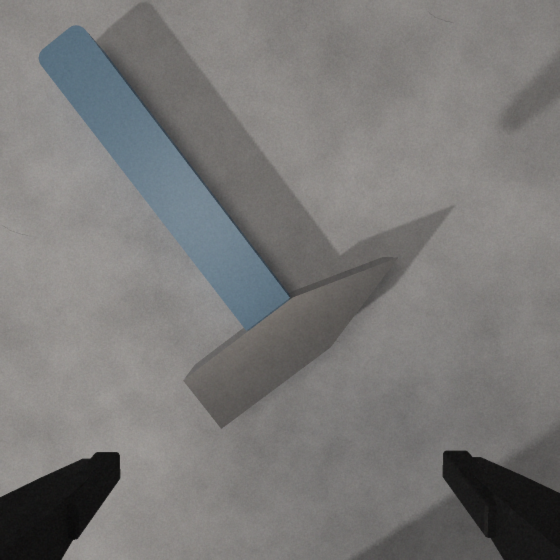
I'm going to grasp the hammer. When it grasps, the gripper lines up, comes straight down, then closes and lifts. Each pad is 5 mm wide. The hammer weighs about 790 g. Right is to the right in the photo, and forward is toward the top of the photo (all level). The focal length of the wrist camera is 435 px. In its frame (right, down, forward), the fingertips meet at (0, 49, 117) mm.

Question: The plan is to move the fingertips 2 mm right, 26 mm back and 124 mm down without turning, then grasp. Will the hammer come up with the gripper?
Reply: No

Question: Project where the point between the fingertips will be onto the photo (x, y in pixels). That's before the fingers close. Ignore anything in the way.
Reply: (284, 400)

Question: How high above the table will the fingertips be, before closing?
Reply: 7 mm

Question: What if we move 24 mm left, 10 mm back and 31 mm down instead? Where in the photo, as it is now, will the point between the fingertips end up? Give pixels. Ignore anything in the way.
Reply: (209, 448)

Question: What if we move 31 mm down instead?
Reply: (281, 419)

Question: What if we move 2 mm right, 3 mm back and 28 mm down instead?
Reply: (286, 430)

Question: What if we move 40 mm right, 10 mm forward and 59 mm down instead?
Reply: (380, 368)

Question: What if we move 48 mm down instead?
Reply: (281, 402)

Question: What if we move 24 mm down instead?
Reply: (281, 428)
